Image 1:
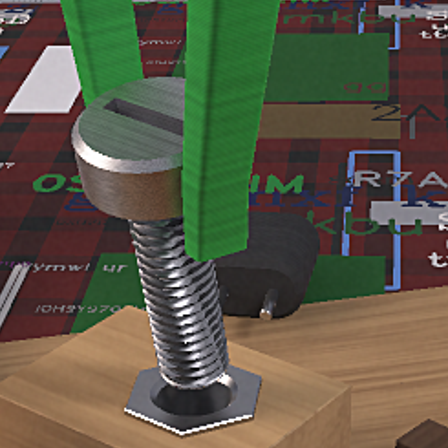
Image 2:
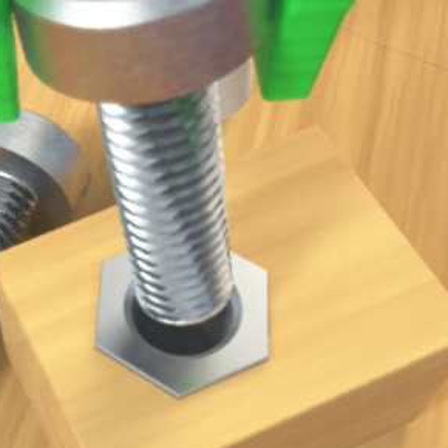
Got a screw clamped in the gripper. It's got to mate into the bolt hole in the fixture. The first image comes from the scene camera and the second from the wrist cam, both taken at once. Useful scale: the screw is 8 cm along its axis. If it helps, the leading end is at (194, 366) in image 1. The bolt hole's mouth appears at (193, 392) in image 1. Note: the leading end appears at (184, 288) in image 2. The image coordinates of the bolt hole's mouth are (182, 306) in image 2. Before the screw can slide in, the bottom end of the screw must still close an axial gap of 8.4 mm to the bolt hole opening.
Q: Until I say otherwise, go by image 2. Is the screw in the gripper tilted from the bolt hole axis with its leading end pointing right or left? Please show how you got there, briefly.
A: Leading end at (184, 288)
50 mm back along its center line: (156, 96)
If it were straight, that would be at (208, 129)
The difference has a component of 57.7 px left
At about 6.31 px/mm, that's 57.7 / 6.31 = 9.1 mm
Its tail end leans asin(9.1 / 50) = 10° that way, so its leading end points right
So: right
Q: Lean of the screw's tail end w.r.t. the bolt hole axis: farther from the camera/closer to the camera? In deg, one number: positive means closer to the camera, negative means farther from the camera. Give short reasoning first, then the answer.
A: Leading end at (184, 288)
50 mm back along its center line: (156, 96)
If it were straight, that would be at (208, 129)
The difference has a component of 31.3 px farther from the camera
At about 4.87 px/mm, that's 31.3 / 4.87 = 6.4 mm
Its tail end leans asin(6.4 / 50) = 7° that way, so its leading end points closer to the camera
So: -7
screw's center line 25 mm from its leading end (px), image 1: (182, 297)
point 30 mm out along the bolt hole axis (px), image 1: (188, 296)
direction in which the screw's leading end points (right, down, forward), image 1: [0.12, 0.66, 0.74]
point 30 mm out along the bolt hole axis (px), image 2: (195, 227)
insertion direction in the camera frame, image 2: [0.08, 0.48, 0.87]
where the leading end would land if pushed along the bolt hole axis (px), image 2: (180, 308)
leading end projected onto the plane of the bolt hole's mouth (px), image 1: (196, 392)
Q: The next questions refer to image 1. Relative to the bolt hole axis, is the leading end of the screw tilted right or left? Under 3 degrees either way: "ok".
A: right
